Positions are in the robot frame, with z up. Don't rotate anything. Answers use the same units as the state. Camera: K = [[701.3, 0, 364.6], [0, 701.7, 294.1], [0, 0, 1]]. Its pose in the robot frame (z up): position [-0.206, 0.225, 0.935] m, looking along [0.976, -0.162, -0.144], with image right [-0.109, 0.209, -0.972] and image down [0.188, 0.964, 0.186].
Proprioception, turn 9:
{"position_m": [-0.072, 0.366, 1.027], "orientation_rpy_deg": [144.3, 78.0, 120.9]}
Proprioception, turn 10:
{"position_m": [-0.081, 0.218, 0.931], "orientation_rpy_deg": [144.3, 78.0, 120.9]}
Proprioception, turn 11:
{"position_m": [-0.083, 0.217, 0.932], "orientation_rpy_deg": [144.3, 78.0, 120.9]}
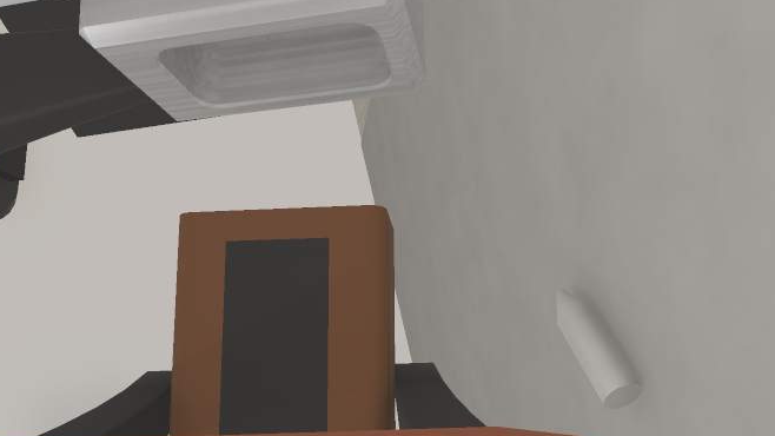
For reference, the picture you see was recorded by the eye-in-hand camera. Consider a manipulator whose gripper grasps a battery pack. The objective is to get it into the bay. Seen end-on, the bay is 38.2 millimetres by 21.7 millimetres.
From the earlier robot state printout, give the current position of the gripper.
[-0.083, 0.217, 0.932]

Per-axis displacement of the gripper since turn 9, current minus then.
[-0.011, -0.149, -0.095]
